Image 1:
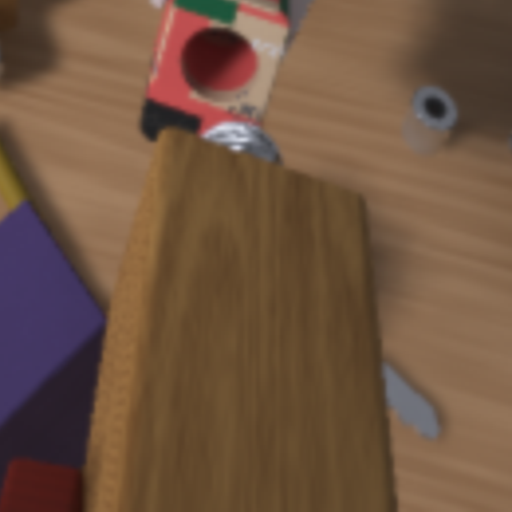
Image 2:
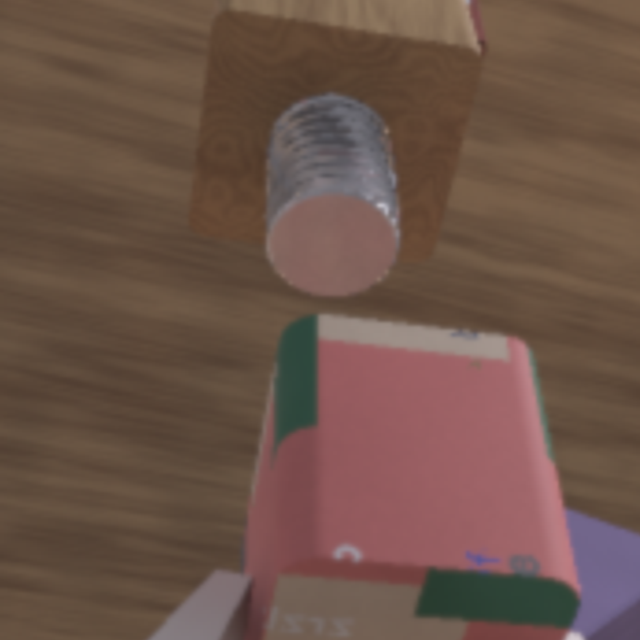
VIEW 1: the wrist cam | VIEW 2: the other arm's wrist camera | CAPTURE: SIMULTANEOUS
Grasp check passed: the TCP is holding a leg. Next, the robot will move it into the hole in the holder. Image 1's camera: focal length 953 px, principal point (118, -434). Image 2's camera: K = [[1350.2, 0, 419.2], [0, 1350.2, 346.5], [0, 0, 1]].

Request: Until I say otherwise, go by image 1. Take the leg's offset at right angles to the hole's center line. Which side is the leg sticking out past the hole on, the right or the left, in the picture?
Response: right
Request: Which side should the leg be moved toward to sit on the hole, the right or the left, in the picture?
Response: left
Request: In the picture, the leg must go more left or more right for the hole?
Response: More left
